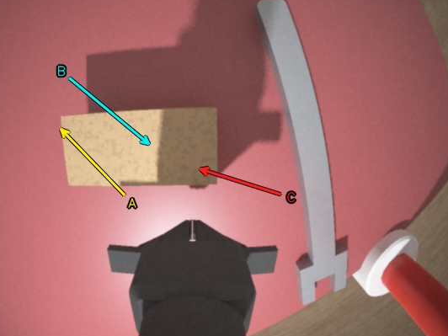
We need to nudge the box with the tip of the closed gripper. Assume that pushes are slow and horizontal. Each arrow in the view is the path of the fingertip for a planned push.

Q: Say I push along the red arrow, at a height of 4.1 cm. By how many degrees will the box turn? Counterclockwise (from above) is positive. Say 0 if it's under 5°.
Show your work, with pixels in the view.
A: The push goes from [280, 194] to [200, 169].
In the view, it goes mostly left.
The center of mass is at [142, 143]. Projected to the push's height, it's at [136, 148].
The push's line passes through the center of mass.
Pushing left, through the center of mass, slides it with almost no turn.
Answer: 0
